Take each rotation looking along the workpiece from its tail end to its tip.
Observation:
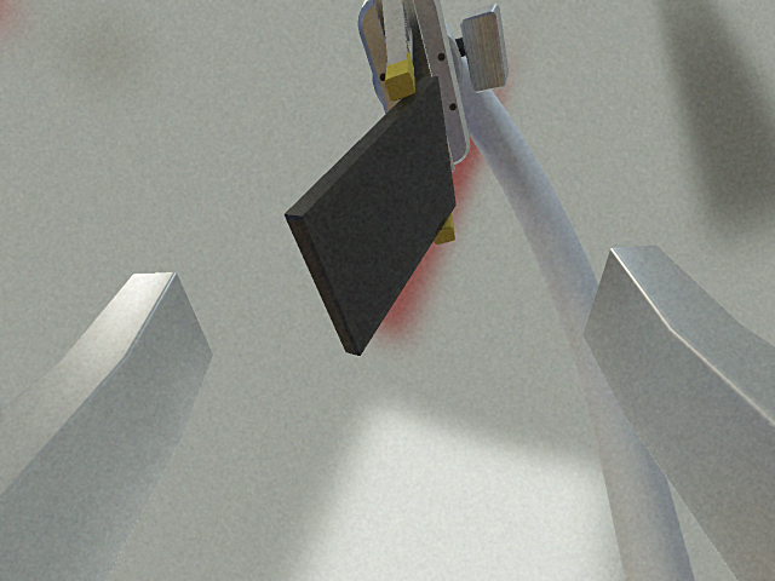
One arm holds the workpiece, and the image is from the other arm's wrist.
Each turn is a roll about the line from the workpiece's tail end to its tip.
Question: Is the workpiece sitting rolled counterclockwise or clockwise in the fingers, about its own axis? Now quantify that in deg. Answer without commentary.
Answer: counterclockwise, 6°

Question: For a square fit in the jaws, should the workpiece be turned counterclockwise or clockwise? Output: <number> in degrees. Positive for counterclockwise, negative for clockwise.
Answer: -6
